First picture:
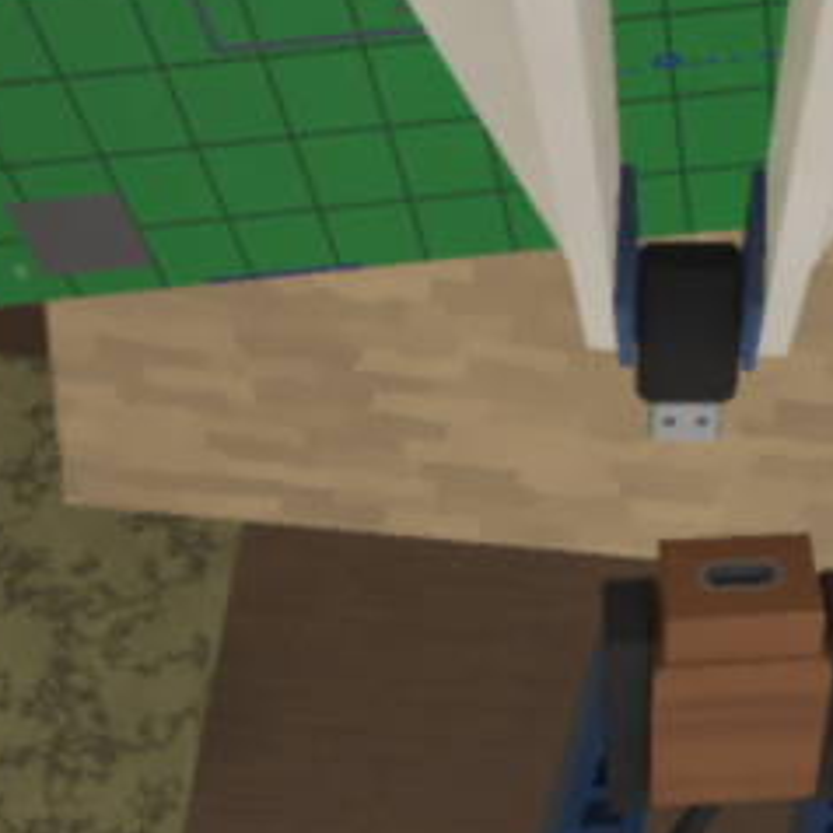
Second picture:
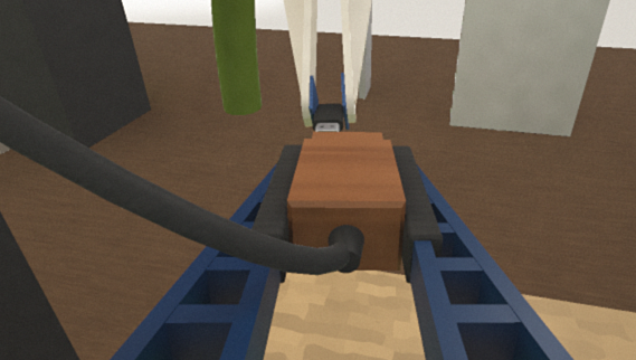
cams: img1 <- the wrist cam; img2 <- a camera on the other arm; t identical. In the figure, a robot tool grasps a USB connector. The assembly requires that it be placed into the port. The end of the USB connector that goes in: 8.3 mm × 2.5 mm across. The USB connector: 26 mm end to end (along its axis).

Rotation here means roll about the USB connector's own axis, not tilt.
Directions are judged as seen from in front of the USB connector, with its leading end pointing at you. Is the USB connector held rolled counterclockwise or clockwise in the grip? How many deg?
Clockwise, 4°
